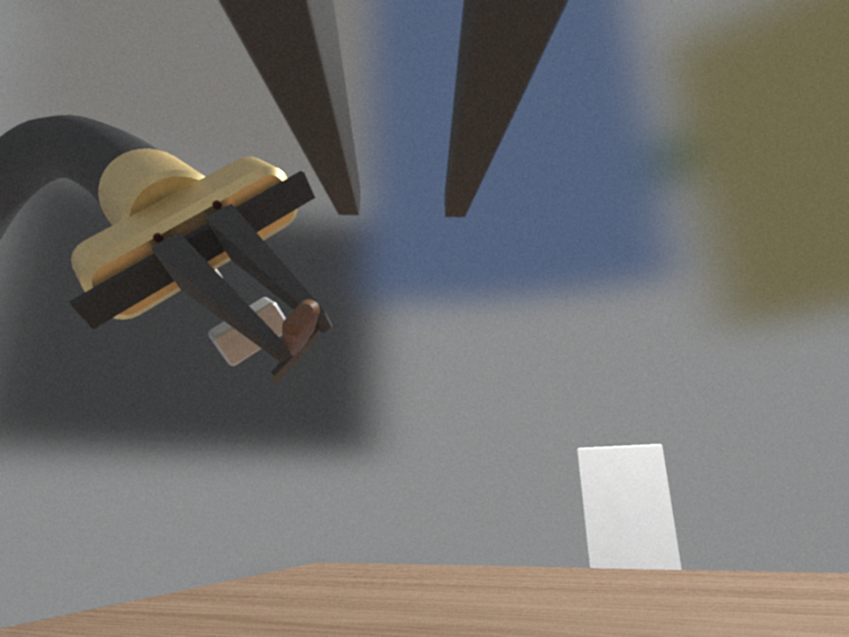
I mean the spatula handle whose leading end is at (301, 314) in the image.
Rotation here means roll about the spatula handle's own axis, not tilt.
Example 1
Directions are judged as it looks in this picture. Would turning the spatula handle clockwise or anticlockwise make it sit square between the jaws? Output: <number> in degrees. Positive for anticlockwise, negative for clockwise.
-11
